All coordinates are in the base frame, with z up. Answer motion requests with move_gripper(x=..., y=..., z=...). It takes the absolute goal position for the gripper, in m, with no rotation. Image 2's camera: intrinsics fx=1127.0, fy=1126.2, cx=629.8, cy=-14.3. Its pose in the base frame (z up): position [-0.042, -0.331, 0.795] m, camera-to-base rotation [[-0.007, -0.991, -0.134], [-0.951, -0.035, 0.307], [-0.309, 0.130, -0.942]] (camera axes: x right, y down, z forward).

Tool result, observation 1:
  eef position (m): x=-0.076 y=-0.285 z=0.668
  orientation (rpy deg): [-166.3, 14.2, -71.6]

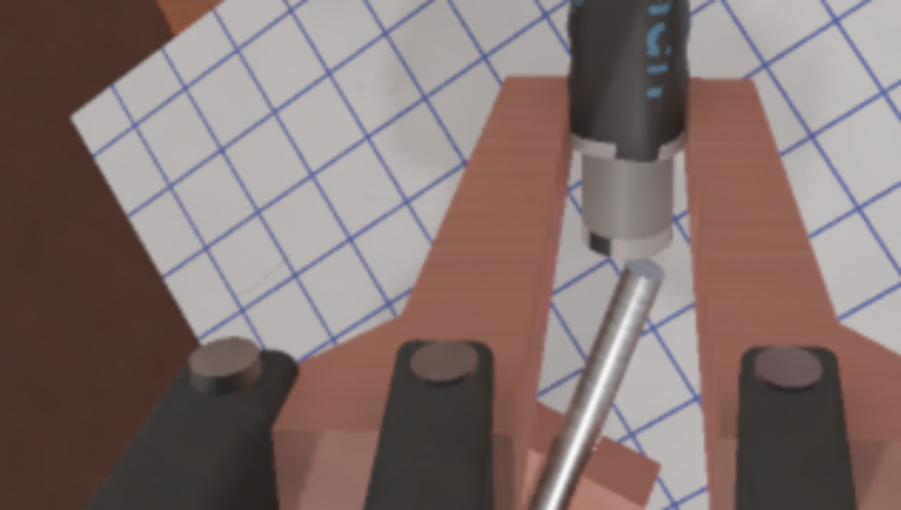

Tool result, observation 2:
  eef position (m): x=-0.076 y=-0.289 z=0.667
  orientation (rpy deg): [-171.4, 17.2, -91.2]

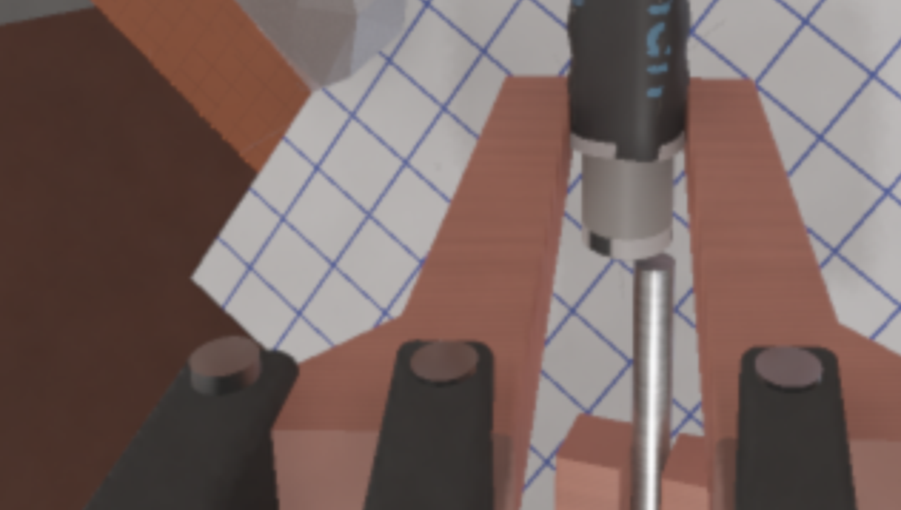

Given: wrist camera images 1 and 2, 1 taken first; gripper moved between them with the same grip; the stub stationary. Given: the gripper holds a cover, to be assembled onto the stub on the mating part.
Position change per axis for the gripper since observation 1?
x=0.000 y=-0.004 z=-0.001
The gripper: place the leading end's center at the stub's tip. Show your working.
Now at x=-0.076 y=-0.289 z=0.667
Move by x=-0.003 y=-0.003 z=-0.001
x: -0.076 - 0.003 = -0.079
y: -0.289 - 0.003 = -0.292
z: 0.667 - 0.001 = 0.666
Answer: move_gripper(x=-0.079, y=-0.292, z=0.666)
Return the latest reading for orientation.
[-171.4, 17.2, -91.2]
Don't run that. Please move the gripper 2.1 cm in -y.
move_gripper(x=-0.076, y=-0.310, z=0.667)
